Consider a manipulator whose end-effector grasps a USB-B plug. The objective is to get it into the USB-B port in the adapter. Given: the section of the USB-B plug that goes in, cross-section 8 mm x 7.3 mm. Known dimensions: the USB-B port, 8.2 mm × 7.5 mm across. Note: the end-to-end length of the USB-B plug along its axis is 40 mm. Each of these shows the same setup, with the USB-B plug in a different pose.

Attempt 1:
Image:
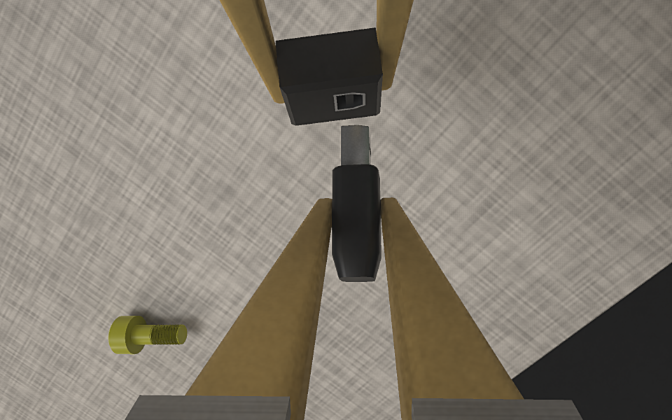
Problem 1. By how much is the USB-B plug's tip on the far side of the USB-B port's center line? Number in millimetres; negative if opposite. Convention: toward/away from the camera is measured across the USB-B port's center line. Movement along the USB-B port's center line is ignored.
-4

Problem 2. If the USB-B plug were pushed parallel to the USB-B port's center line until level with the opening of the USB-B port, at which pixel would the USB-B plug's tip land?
(351, 94)

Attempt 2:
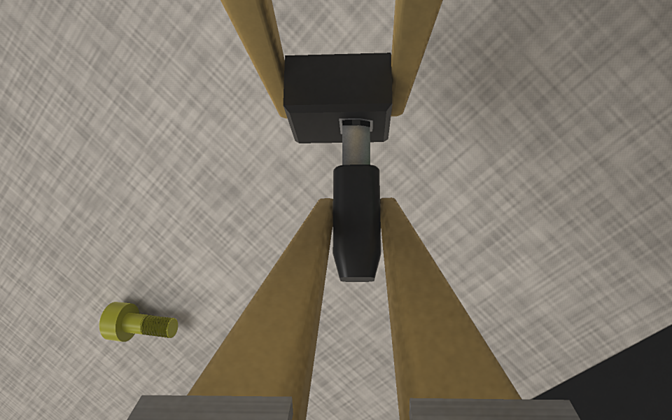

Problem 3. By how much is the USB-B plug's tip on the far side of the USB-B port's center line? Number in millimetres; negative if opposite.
0

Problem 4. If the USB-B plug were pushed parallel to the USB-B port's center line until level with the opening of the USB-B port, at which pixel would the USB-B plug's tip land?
(356, 126)

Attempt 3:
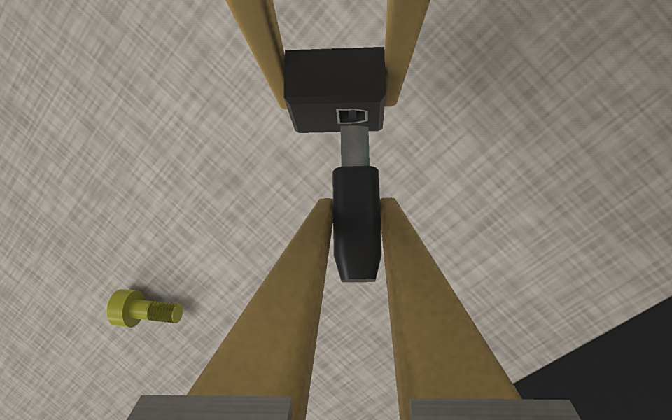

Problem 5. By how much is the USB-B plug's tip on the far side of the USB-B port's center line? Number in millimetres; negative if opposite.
-8

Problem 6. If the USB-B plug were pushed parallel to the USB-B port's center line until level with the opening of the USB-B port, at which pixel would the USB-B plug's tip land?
(354, 102)

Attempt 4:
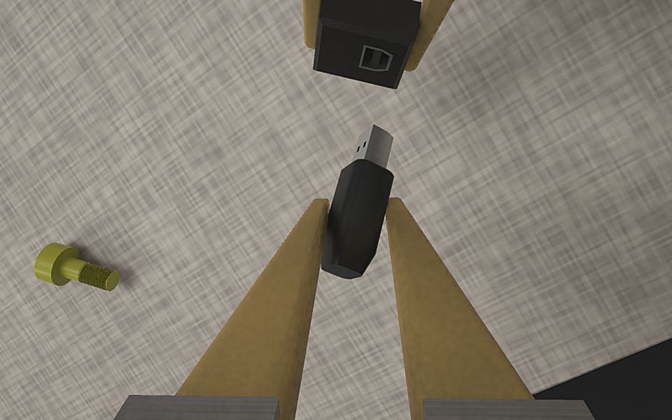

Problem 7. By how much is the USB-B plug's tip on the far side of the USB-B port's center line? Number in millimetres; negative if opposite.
0

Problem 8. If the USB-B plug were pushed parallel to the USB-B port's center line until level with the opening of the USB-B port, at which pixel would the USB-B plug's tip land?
(390, 63)

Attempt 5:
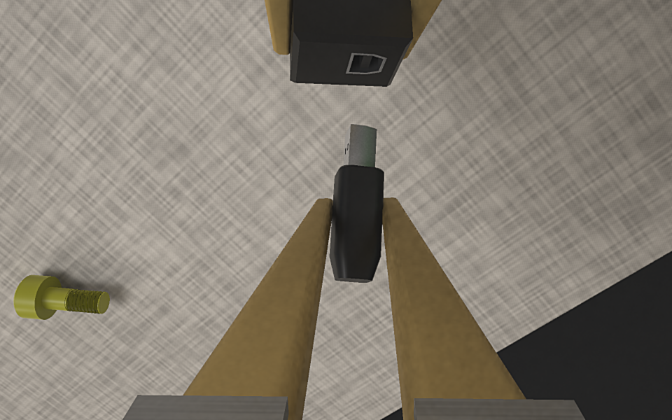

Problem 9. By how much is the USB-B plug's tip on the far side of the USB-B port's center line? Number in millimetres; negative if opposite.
13

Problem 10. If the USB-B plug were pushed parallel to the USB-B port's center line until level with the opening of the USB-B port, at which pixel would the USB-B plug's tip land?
(359, 89)
